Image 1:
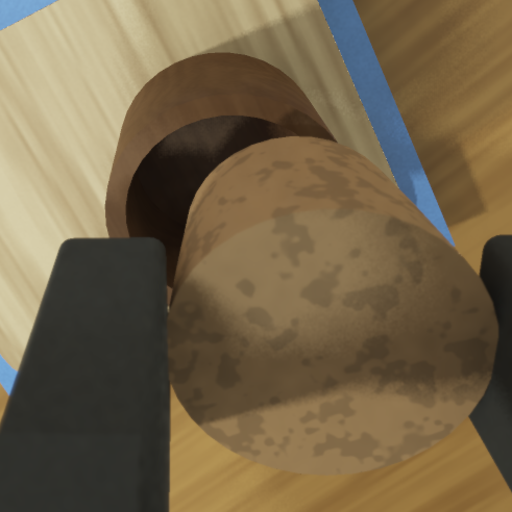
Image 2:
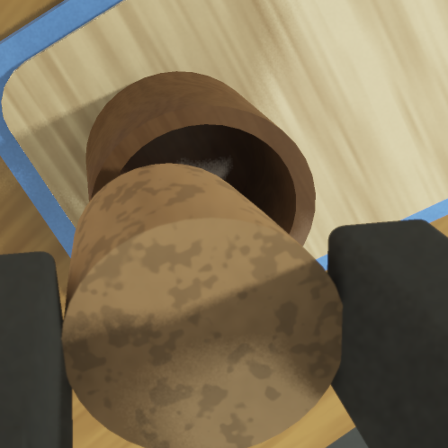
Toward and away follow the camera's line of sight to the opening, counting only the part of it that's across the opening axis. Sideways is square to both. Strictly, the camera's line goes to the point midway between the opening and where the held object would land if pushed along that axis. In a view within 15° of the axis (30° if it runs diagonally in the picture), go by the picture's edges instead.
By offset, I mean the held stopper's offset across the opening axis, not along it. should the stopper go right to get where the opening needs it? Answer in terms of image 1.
no

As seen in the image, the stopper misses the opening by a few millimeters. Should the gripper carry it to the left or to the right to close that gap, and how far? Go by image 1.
To the left, 8.3 mm

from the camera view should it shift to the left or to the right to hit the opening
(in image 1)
to the left

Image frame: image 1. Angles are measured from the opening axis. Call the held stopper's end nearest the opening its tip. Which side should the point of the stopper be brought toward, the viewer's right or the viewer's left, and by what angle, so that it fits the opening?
The viewer's left, 2°
